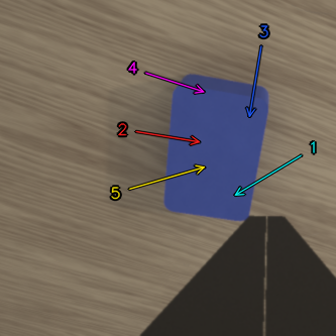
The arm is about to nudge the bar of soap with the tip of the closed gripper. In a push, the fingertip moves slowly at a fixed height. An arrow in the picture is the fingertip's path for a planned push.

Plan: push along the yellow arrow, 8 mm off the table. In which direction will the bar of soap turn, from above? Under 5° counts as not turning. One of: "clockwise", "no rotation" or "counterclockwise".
counterclockwise
